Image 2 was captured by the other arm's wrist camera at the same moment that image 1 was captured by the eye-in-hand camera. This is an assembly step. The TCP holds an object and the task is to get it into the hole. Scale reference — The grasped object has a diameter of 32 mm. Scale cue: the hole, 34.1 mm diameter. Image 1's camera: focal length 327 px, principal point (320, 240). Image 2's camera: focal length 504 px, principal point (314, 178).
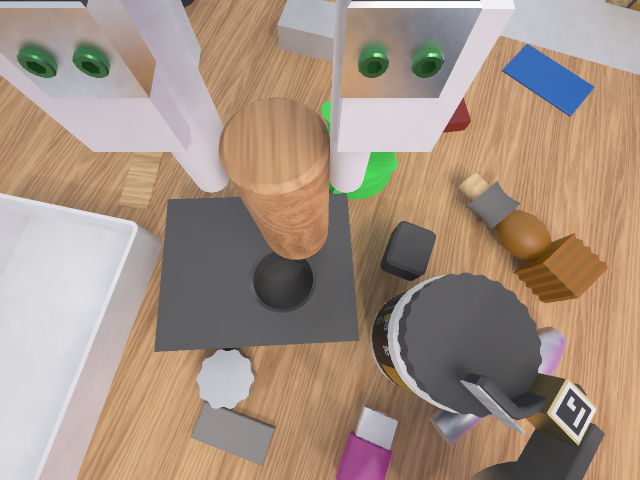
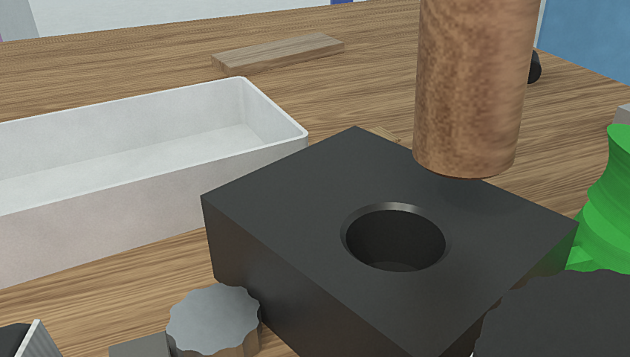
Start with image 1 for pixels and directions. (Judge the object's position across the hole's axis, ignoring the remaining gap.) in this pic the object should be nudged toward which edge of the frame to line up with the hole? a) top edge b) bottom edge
b

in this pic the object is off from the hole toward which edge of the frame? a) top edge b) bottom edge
a

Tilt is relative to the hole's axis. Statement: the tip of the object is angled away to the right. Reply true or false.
true

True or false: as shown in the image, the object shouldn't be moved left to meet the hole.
False
